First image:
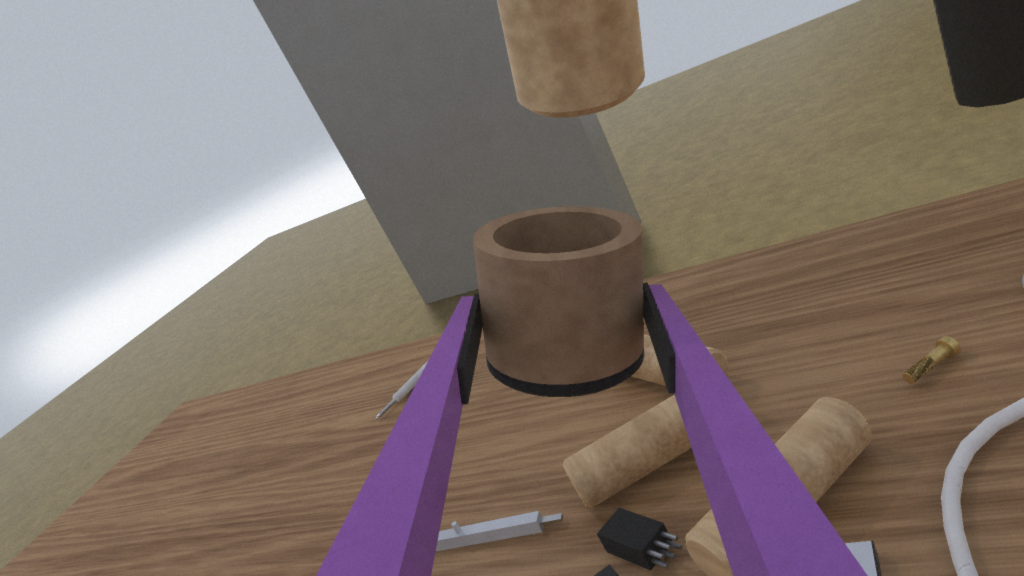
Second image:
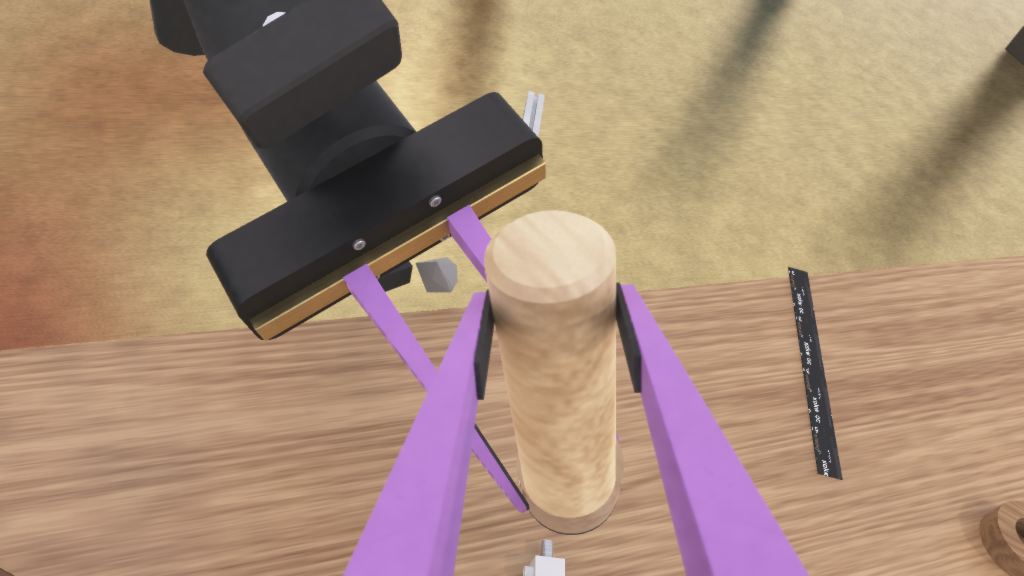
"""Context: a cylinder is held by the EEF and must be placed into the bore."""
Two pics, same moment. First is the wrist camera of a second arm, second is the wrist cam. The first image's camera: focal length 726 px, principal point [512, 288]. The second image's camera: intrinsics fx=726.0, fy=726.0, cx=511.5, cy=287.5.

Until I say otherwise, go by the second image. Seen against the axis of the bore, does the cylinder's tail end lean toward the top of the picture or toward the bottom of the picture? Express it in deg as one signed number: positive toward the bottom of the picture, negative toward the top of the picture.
-14.5
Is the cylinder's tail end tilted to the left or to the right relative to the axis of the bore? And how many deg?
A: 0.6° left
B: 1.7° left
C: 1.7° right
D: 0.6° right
B
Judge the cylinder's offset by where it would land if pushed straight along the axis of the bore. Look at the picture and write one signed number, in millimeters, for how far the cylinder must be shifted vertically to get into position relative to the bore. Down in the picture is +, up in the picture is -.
-11 mm
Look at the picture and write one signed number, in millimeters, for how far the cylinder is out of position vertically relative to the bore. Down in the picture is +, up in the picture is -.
+11 mm
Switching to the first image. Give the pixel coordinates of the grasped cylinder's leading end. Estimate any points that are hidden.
[581, 94]
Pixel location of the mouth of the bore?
[556, 230]
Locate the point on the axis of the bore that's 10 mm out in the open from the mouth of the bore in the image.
[553, 182]
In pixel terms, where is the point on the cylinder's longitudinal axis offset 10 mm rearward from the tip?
[573, 44]
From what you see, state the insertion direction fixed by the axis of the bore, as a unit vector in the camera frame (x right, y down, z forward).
[0.08, 0.92, 0.38]
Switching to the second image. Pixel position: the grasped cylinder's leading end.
[569, 477]
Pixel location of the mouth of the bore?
[569, 462]
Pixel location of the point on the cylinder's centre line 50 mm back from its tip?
[559, 369]
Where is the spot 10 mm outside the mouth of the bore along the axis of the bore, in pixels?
[569, 453]
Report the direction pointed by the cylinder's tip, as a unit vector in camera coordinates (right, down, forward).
[0.10, 0.69, 0.72]
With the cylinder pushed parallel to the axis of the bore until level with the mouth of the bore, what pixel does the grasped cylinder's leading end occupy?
[569, 499]
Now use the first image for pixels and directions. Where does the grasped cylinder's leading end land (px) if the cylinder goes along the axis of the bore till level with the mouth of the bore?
[587, 215]
